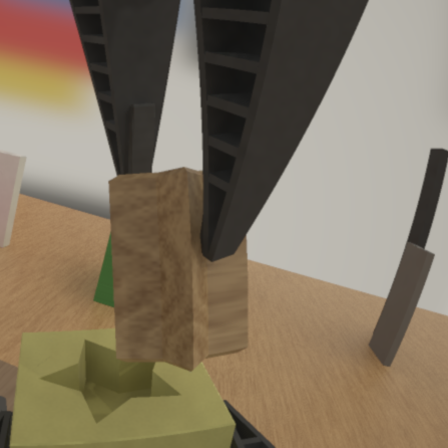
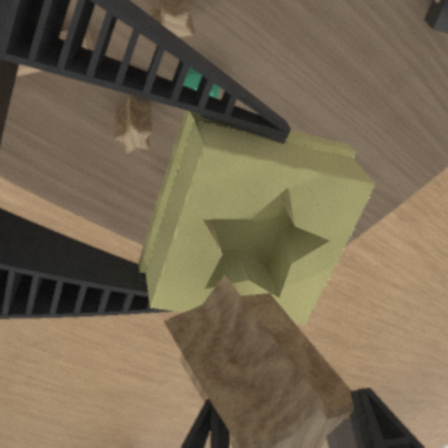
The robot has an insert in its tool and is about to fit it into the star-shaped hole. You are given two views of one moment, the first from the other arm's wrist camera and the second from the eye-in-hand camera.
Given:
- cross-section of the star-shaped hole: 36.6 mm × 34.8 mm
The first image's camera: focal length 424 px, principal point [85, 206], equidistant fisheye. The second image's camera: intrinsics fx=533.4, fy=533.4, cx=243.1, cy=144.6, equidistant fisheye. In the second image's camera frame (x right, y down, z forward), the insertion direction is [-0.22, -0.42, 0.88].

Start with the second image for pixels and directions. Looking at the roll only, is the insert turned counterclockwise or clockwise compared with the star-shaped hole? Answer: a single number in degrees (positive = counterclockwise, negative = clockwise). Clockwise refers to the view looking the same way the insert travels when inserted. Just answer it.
11.8
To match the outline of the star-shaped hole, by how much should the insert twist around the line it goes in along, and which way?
Clockwise, 11.8°.
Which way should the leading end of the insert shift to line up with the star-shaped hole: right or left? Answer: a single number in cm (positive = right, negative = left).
1.71
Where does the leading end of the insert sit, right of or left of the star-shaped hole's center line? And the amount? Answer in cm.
left, 1.71 cm
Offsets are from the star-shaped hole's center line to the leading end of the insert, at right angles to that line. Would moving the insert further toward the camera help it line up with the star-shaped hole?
Yes
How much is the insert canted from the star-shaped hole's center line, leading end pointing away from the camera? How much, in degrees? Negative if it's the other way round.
-9.4
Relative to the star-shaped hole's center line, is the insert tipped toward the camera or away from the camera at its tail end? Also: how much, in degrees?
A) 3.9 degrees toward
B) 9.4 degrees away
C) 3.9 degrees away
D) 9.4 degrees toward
B
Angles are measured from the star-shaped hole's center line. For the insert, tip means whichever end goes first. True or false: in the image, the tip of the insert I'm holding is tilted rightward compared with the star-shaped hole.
False
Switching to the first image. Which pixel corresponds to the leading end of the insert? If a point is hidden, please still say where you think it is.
[180, 352]
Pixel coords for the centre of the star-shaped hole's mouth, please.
[112, 374]
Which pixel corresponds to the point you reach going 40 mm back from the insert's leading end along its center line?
[173, 175]
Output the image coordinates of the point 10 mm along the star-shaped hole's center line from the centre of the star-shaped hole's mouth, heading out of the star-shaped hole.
[112, 342]
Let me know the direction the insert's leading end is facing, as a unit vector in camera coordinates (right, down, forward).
[0.05, 1.00, -0.05]
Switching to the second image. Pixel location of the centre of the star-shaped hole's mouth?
[262, 249]
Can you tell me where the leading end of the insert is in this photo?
[214, 317]
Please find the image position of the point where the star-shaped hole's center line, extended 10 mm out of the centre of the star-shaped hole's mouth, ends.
[272, 272]
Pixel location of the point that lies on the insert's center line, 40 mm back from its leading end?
[303, 441]
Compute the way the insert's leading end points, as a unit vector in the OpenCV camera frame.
[-0.49, -0.46, 0.75]
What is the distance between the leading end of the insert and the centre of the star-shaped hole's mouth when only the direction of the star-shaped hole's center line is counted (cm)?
1.29 cm
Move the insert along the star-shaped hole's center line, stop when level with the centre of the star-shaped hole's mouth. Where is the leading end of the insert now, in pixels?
[205, 284]
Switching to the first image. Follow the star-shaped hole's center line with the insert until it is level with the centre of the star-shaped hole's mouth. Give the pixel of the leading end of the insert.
[175, 396]
